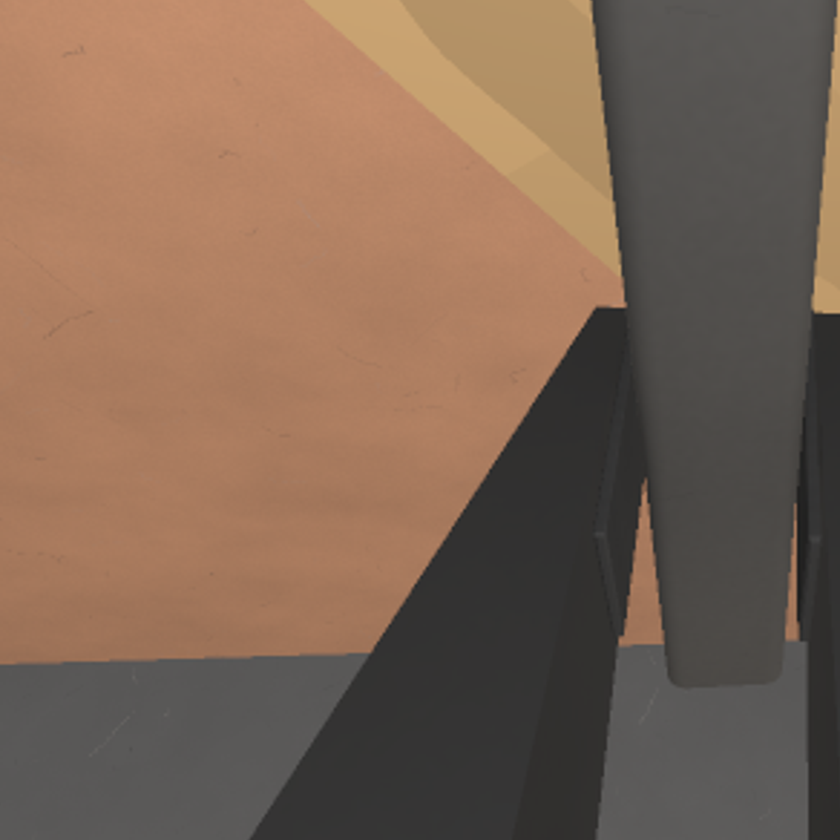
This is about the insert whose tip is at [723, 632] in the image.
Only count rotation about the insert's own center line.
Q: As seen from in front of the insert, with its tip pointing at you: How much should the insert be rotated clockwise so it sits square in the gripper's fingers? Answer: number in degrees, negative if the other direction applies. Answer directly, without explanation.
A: -5
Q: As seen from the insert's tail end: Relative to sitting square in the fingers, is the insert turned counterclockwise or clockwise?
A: Counterclockwise
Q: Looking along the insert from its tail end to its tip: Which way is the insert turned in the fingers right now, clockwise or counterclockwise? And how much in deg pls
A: Counterclockwise, 5°
